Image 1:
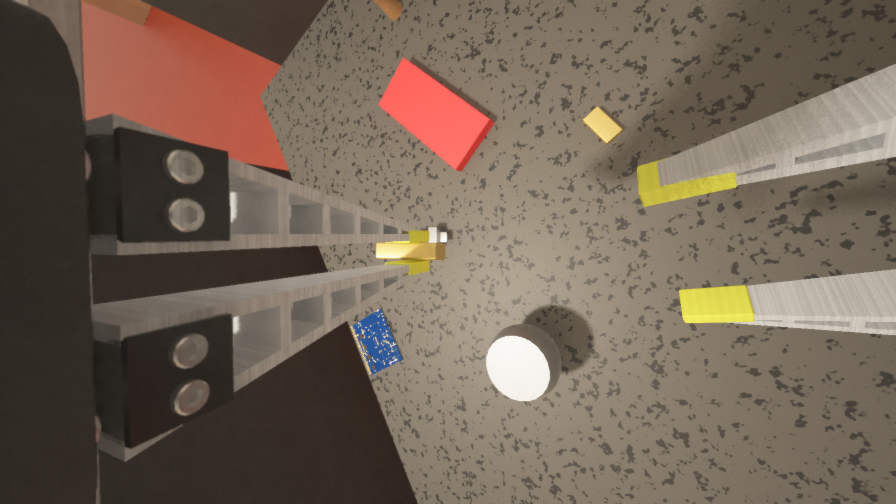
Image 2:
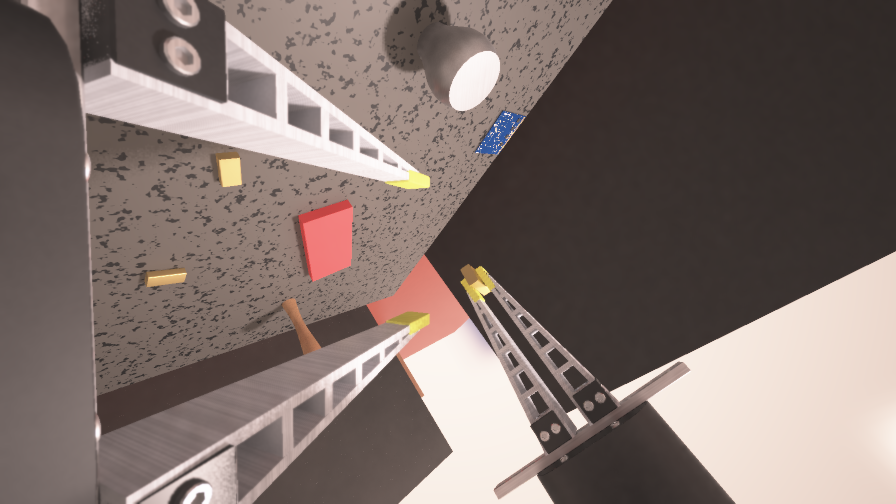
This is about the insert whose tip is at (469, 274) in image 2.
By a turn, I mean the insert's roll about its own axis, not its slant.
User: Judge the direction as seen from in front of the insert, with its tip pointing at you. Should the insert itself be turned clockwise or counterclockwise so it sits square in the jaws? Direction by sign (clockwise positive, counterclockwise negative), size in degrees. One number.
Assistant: -4.7
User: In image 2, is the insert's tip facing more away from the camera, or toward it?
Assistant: Toward
